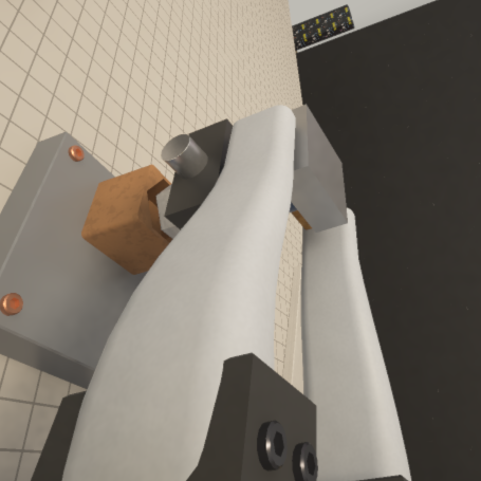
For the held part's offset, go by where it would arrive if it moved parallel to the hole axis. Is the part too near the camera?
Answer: Yes
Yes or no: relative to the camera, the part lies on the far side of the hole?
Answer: No
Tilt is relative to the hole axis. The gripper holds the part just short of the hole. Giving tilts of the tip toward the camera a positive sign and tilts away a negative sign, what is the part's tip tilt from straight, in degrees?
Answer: -4°
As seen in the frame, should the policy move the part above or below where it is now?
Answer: Above
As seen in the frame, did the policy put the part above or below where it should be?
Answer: Below
